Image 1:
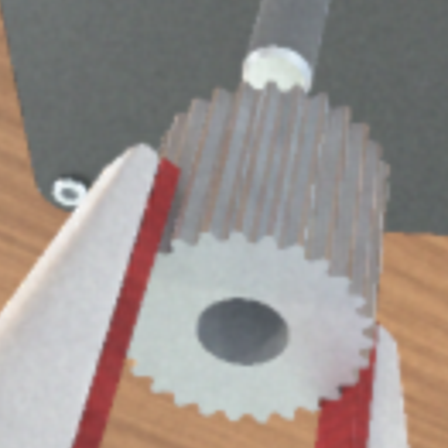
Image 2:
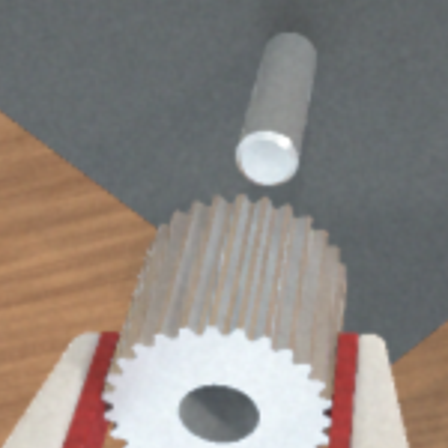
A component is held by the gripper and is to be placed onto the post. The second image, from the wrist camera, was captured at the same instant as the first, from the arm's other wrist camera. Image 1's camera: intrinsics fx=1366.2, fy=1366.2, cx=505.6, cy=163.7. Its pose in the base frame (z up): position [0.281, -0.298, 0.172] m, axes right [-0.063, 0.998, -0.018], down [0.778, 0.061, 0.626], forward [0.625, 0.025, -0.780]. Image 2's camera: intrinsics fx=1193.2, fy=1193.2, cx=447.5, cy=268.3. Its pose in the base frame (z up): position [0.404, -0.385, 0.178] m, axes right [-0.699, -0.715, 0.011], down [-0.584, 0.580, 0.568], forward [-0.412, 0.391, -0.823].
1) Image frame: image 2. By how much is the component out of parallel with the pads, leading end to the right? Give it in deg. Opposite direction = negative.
0
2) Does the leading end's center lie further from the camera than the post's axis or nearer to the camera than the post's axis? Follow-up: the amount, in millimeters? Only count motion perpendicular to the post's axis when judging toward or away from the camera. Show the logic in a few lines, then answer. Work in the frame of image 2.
Image 2: leading end at (246, 277), post at (266, 161)
Image 1: leading end at (274, 175), post at (276, 79)
Let g be the gap along the axis, d the offset away from image 2's camera, and s the offset to the right in image 2
s ≈ 0.7 mm
In image 2 it looks 12.8 mm out along the axis: 0.51 g + 0.86 d = 12.8
In image 1 it looks 8.9 mm out along the axis: 0.6 g - 0.56 d - 0.58 s = 8.9
Solving: g = 18.9 mm, d = 3.7 mm
=> Further, 3.7 mm
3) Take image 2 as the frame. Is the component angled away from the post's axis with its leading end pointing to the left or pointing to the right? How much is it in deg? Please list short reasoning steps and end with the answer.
Leading end at (246, 277)
20 mm back along its center line: (221, 403)
If it were straight, that would be at (219, 396)
The difference has a component of 2.8 px to the right
At about 10.52 px/mm, that's 2.8 / 10.52 = 0.3 mm
Its tail end leans asin(0.3 / 20) = 1° that way, so its leading end points to the left
=> Left, 1°
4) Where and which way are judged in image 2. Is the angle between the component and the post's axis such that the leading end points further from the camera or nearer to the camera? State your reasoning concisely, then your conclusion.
Leading end at (246, 277)
20 mm back along its center line: (221, 403)
If it were straight, that would be at (219, 396)
The difference has a component of 6.3 px further from the camera
At about 7.82 px/mm, that's 6.3 / 7.82 = 0.8 mm
Its tail end leans asin(0.8 / 20) = 2° that way, so its leading end points nearer to the camera
=> Nearer
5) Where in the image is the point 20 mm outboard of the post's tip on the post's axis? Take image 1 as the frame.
(245, 199)
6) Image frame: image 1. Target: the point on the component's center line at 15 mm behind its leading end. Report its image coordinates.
(253, 279)
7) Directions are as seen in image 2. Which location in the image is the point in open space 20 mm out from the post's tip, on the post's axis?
(244, 253)
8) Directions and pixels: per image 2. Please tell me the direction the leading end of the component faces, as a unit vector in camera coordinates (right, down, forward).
[-0.01, -0.60, 0.80]
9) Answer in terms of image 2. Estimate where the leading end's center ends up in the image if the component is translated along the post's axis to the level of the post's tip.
(266, 188)
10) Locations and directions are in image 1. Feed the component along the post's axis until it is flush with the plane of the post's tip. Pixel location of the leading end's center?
(301, 62)
